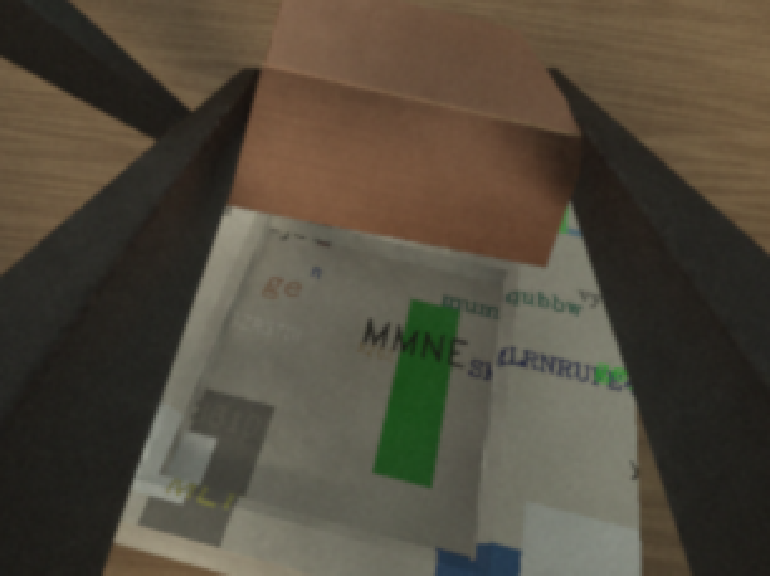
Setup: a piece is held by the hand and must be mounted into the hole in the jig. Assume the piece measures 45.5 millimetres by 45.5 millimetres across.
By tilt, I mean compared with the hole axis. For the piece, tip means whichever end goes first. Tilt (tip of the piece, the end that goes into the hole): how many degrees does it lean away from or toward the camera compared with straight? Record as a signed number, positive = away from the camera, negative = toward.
-22.7°
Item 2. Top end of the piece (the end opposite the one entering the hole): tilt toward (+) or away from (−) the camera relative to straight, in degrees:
-22.7°
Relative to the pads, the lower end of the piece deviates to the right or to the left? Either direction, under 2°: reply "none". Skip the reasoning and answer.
left
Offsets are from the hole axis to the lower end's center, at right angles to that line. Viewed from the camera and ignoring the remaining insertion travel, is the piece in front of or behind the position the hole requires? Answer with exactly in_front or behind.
behind
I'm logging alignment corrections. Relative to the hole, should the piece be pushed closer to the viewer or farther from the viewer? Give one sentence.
It should be pushed closer to the viewer.
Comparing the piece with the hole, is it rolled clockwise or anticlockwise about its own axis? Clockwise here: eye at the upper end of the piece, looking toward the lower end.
anticlockwise
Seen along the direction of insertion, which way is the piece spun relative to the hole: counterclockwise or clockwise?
It's spun counterclockwise.
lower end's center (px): (383, 159)
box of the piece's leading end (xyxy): [227, 76, 545, 269]
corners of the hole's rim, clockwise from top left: (270, 206), (509, 263), (476, 555), (157, 468)
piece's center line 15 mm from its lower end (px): (408, 77)
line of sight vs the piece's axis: 63.6°
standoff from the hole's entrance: 26.5 mm
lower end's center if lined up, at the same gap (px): (368, 257)
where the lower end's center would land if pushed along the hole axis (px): (371, 254)
